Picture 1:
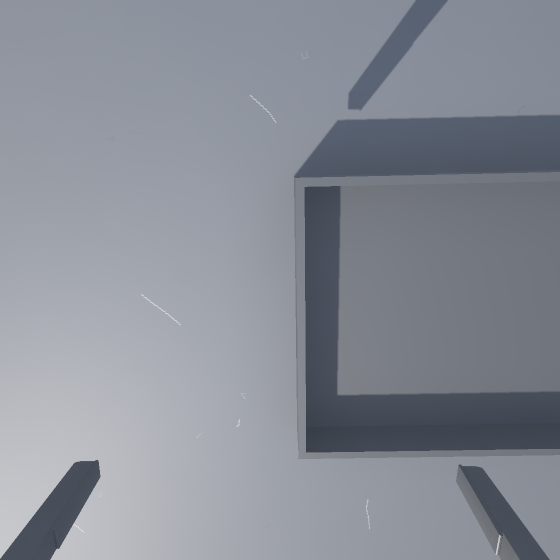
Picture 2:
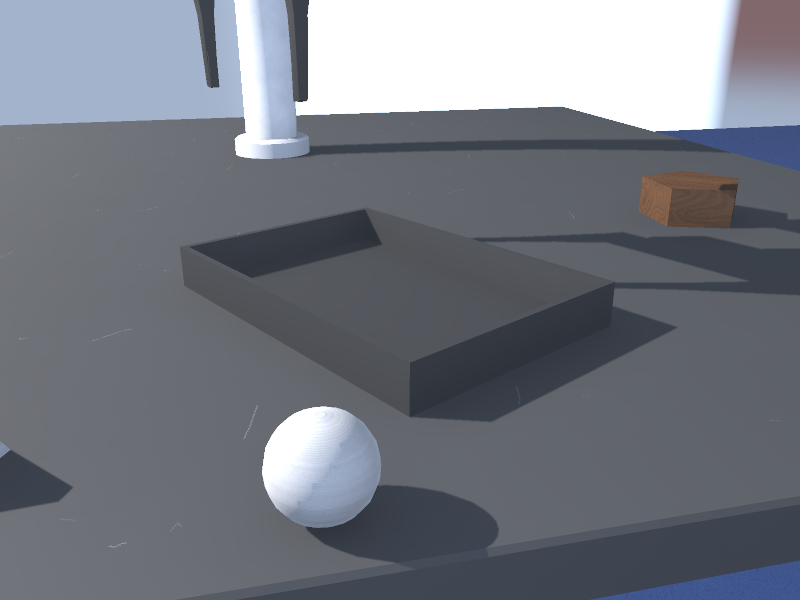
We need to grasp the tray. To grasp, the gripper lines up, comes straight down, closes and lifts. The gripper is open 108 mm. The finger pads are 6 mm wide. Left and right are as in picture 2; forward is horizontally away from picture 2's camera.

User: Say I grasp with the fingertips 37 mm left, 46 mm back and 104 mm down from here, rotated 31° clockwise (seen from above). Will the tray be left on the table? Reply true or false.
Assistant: true
